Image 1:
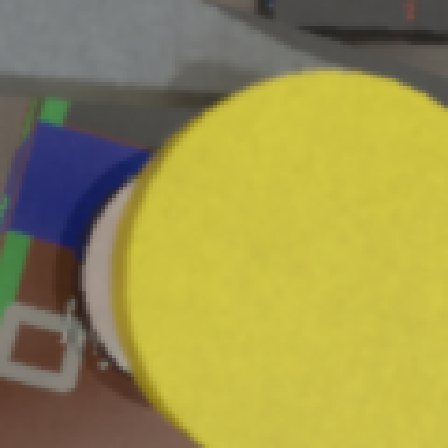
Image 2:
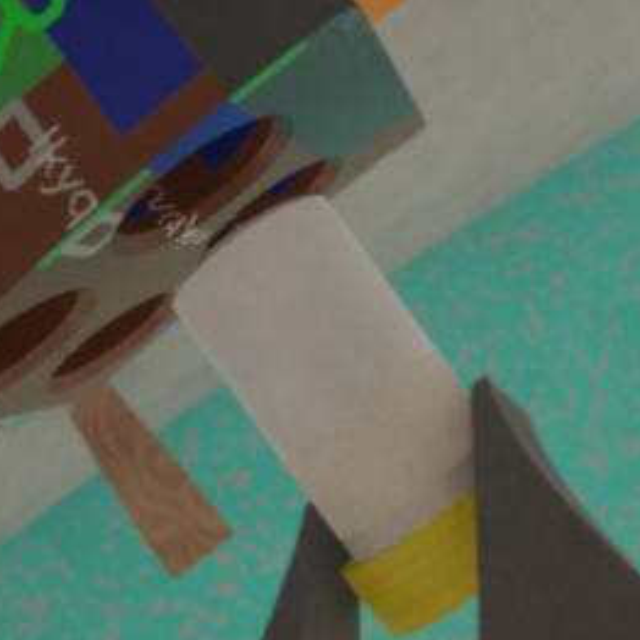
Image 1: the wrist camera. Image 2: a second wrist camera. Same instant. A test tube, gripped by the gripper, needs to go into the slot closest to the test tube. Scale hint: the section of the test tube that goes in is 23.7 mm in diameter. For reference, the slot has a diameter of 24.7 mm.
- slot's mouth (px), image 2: (203, 187)
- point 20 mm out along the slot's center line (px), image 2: (293, 309)
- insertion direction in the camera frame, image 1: [-0.39, -0.06, 0.92]
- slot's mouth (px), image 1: (188, 278)
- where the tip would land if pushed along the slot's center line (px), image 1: (184, 278)
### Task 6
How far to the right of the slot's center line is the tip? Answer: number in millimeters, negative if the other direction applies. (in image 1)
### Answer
-0.5
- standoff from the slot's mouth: 9.9 mm
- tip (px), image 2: (245, 247)
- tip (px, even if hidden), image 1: (201, 277)
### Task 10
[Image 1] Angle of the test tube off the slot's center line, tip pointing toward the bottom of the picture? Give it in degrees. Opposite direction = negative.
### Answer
0
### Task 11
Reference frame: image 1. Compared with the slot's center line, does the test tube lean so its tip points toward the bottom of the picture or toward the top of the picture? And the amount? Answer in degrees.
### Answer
0°
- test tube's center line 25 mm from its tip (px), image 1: (255, 279)
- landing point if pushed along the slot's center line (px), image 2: (201, 187)
